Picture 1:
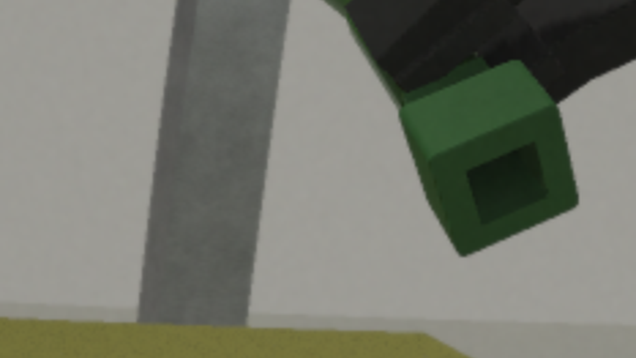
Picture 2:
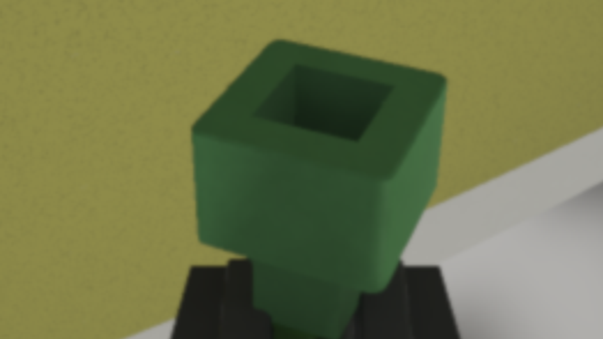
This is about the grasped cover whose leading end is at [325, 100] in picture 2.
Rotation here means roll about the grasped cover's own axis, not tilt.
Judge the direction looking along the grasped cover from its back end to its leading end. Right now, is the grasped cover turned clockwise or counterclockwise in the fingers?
Counterclockwise

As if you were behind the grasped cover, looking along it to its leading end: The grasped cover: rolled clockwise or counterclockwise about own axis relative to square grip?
Counterclockwise
